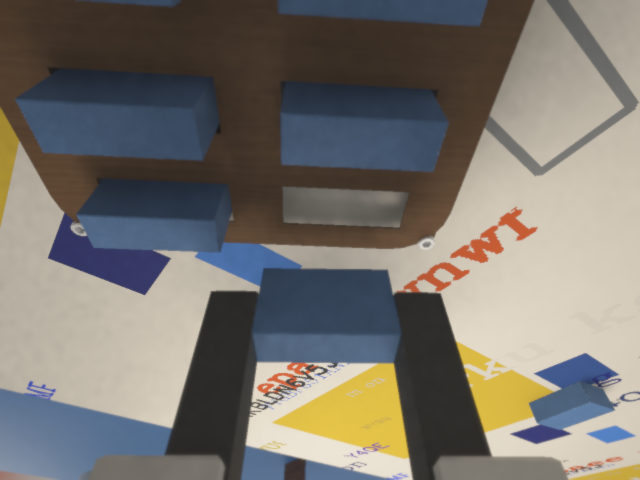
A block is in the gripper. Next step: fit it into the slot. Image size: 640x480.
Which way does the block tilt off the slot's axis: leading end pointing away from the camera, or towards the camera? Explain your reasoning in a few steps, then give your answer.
If it were straight, the block would be seen about 50° from end-on
It's seen about 45° from end-on
Its back end leans 50 - 45 = 5° towards the camera, so its leading end points away from the camera
So: Away
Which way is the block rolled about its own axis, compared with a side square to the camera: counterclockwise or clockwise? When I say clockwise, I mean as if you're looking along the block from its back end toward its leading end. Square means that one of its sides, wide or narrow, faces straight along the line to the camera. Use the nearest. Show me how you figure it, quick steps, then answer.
Across its leading end, its midline runs from (265, 282) to (385, 283)
Square to the camera, that would run from (265, 283) to (385, 282)
So it's rolled about 2° clockwise
So: Clockwise
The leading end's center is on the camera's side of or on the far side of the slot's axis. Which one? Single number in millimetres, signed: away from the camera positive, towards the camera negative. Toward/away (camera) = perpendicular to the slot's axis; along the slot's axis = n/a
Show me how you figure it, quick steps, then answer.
Leading end at (325, 283), slot at (344, 210)
Gap along the axis ≈ 19.9 mm
Pushed straight in, it lands at (324, 241)
Its miss has a component of 30.3 px away from the camera
Scale that way ≈ 2.1 px/mm
Offset = 30.3 / 2.1 = 14.4 mm
So: 14.4
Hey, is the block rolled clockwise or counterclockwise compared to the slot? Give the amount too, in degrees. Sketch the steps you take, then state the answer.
Across its leading end, its midline runs from (265, 282) to (385, 283)
Matched to the slot, that would run from (265, 280) to (384, 285)
So it's rolled about 2° counterclockwise
So: Counterclockwise, 2°
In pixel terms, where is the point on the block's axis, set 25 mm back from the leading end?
(326, 347)
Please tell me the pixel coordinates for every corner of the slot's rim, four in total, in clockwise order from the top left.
(282, 187), (410, 193), (400, 230), (283, 225)
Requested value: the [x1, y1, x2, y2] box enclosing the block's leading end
[263, 267, 387, 297]
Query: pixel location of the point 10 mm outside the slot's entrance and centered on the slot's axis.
(345, 229)
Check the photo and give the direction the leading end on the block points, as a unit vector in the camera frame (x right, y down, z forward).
[0.00, -0.62, 0.78]
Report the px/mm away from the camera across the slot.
2.3
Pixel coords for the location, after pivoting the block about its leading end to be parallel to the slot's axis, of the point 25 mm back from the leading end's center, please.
(326, 352)
